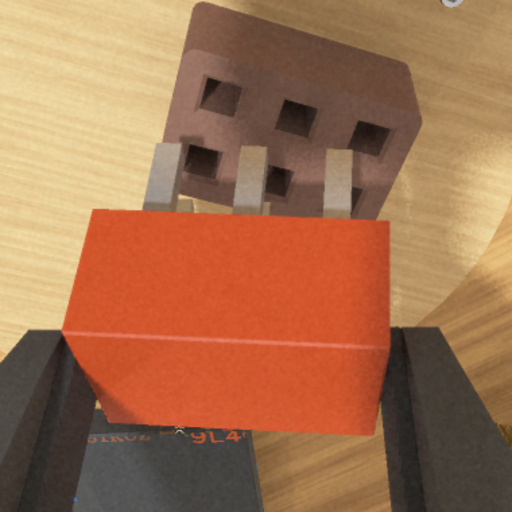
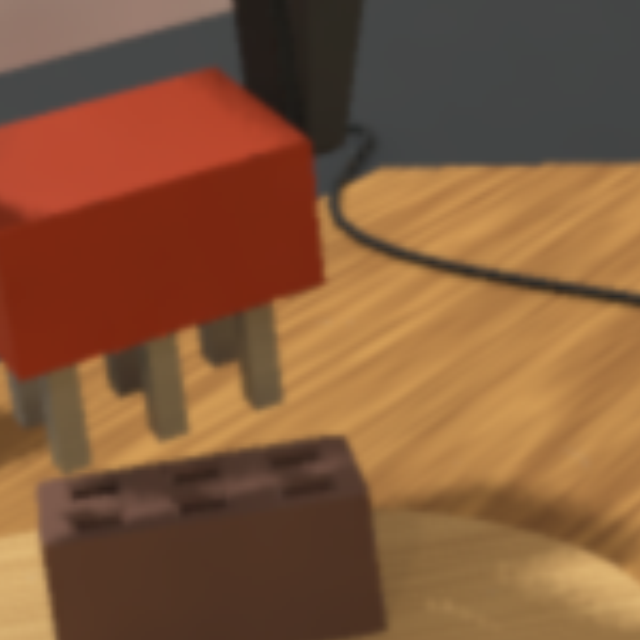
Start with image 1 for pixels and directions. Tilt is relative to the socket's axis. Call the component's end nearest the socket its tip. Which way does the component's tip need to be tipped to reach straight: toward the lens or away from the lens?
Away from the lens, by 14°.
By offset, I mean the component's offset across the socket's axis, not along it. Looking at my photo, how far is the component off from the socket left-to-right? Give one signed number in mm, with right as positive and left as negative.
-4.2 mm
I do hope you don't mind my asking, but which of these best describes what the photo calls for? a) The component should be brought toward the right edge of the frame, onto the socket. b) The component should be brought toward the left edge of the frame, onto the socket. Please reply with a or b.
a
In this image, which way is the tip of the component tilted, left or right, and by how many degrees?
Right, 4 degrees
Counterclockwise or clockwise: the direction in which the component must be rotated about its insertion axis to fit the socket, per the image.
clockwise
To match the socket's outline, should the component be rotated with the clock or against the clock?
with
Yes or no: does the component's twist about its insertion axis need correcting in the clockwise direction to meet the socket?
Yes
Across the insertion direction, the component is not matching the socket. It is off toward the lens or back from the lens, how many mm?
Toward the lens, 1.2 mm.
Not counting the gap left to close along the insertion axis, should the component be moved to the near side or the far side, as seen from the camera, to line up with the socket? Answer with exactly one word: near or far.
far
